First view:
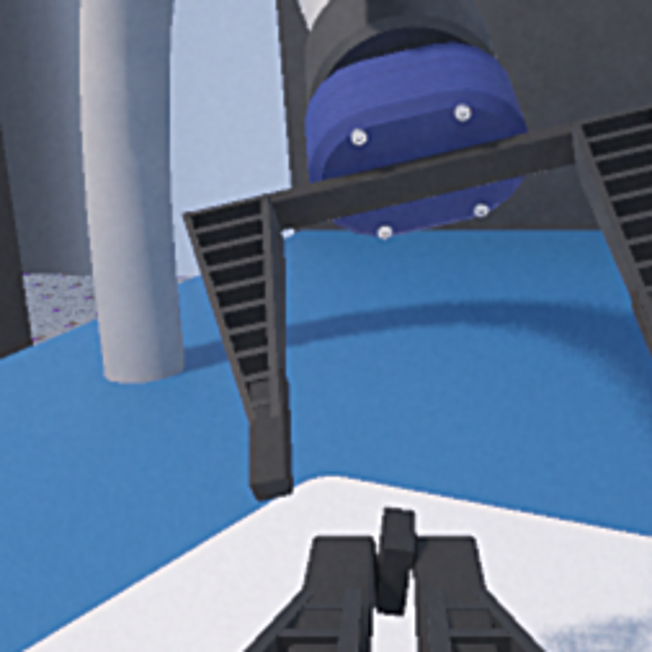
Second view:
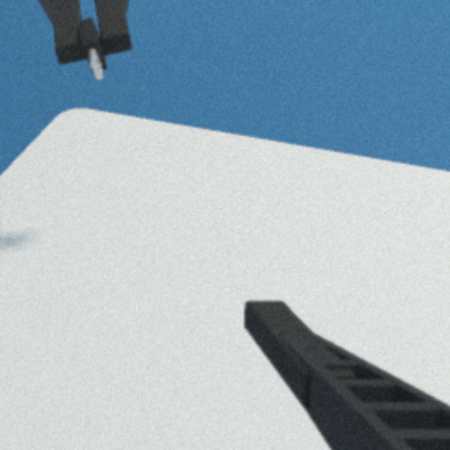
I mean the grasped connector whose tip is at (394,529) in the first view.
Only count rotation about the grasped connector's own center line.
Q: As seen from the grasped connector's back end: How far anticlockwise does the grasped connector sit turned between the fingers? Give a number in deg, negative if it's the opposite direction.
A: -8
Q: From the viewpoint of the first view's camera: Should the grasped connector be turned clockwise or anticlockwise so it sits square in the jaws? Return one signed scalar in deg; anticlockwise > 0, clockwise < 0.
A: +8
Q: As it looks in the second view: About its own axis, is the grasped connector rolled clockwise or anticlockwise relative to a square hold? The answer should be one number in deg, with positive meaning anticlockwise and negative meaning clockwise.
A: +8
